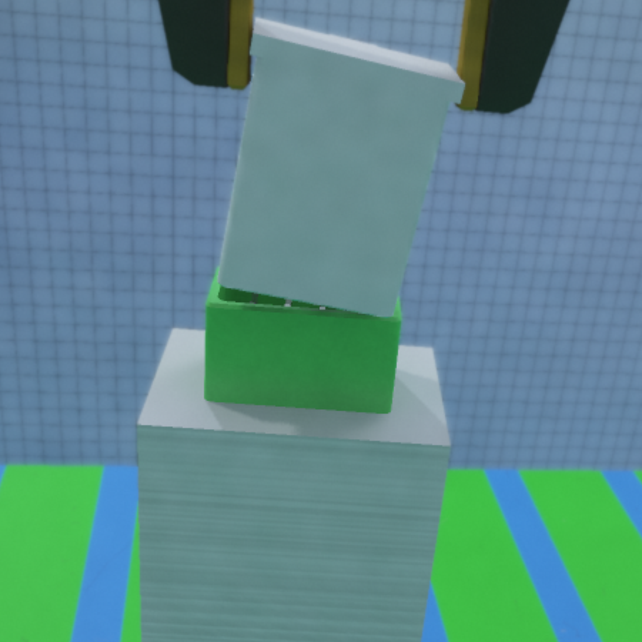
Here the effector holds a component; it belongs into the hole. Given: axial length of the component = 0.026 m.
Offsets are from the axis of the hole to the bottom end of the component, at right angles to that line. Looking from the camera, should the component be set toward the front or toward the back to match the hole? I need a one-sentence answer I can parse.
It should be set toward the back.
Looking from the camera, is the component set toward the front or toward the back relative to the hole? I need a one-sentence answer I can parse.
It is set toward the front.
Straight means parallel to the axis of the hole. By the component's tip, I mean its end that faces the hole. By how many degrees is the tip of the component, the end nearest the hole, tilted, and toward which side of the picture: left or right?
8° to the left
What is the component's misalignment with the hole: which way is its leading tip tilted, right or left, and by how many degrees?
Left, 8 degrees
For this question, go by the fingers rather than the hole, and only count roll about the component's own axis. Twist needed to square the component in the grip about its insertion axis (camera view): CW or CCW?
CW
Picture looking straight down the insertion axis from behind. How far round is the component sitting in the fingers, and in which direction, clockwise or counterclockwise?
3° counterclockwise
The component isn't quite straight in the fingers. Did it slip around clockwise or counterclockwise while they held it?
It slipped around counterclockwise, 3 degrees.
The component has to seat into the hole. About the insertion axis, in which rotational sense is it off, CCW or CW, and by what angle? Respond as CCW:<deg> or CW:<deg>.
CCW:3
